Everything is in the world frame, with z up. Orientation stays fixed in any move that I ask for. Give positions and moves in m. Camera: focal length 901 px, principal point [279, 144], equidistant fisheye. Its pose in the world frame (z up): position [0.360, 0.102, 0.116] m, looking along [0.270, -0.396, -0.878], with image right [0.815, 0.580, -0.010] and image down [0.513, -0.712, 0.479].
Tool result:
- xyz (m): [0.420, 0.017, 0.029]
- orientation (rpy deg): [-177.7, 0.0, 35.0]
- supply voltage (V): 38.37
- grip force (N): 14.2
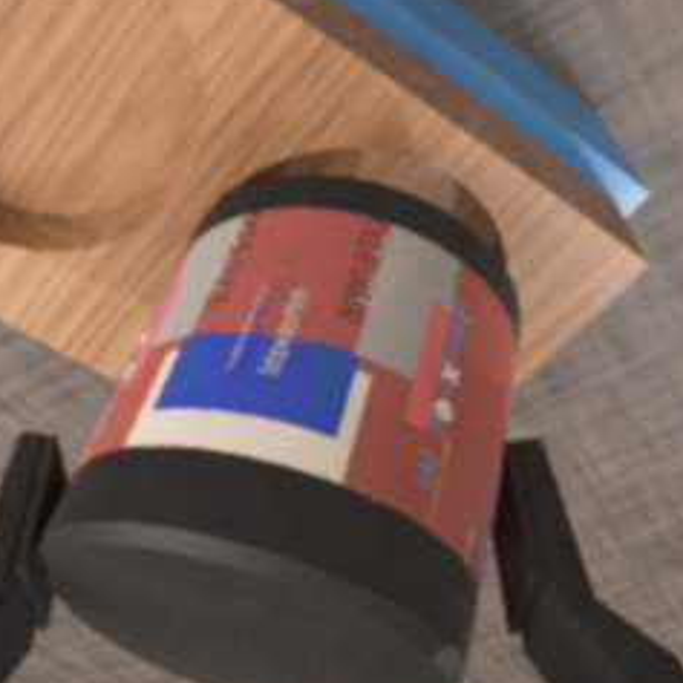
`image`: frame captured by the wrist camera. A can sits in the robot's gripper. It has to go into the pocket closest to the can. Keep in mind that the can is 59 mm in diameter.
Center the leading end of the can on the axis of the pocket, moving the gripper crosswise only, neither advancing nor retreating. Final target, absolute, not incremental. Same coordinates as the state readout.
[0.424, 0.011, 0.029]
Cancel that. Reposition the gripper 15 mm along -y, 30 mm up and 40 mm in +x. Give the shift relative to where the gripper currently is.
[0.040, -0.015, 0.030]
